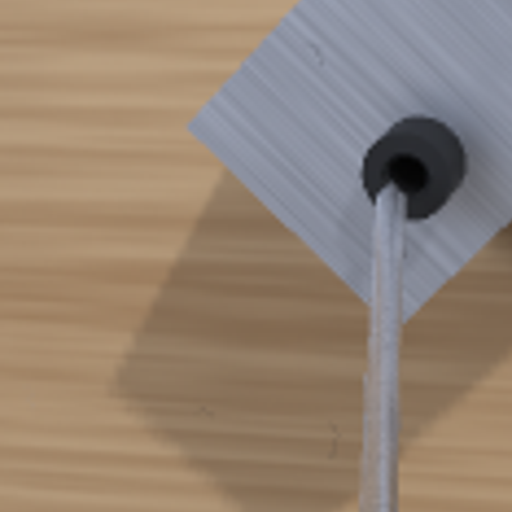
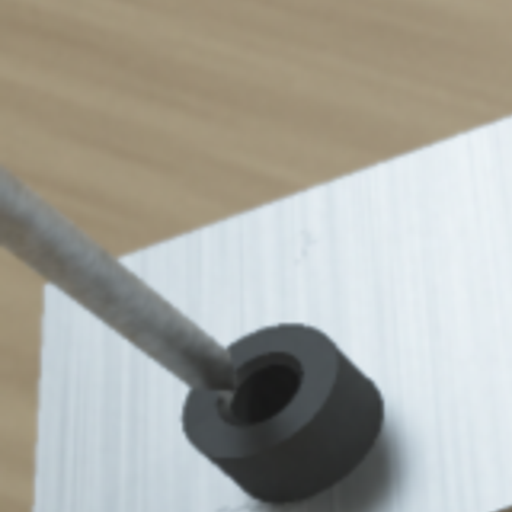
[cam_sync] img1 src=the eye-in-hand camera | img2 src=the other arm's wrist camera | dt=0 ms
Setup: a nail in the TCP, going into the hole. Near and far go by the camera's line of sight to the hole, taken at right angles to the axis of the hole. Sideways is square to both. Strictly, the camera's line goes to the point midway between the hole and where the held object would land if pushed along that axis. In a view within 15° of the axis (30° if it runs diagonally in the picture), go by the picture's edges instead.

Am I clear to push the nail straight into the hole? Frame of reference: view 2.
No. Tilt the nail's rear end 17.3 degrees farther from the camera, pivoting on its leading end. Shift the nail 1 mm up in the image and 1 mm closer to the camera. Then guide it straight in.
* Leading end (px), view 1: (391, 183)
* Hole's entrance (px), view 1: (405, 177)
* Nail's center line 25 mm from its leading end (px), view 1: (386, 312)
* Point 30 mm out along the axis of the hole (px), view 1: (293, 298)
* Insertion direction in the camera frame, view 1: [0.27, -0.34, 0.90]
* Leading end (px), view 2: (233, 387)
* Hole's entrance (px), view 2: (260, 389)
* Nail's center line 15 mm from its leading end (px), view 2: (116, 296)
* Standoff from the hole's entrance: 0 mm
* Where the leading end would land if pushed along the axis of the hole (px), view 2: (235, 389)
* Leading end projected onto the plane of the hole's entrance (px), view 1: (392, 182)
